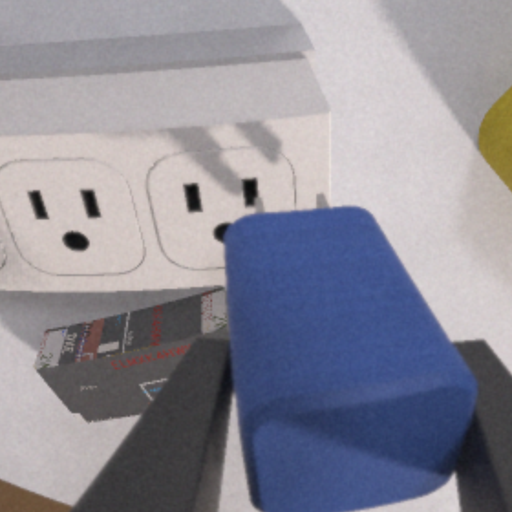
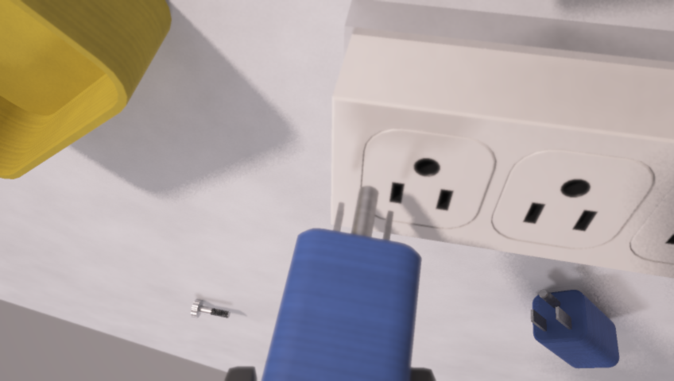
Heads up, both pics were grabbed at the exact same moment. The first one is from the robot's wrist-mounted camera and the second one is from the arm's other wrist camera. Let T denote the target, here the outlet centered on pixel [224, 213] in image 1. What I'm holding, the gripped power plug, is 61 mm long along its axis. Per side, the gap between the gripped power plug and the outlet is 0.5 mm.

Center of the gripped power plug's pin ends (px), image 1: (289, 229)
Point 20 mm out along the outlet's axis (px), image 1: (230, 276)
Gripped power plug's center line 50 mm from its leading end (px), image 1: (343, 402)
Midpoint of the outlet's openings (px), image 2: (423, 183)
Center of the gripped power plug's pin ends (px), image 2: (367, 202)
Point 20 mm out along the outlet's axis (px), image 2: (417, 245)
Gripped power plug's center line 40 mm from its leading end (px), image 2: (338, 363)
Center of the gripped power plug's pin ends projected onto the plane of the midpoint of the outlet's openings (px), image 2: (371, 178)
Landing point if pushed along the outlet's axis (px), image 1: (284, 204)
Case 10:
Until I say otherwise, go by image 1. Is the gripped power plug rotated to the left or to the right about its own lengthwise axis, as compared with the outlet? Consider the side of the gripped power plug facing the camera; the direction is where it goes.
Right
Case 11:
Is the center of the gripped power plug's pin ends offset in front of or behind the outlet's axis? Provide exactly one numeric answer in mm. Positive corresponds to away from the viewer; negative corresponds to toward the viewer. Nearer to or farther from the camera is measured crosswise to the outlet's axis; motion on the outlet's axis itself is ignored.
-0.2
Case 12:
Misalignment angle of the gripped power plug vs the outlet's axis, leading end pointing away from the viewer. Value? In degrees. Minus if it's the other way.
11
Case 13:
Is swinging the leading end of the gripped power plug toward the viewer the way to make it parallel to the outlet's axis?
Yes
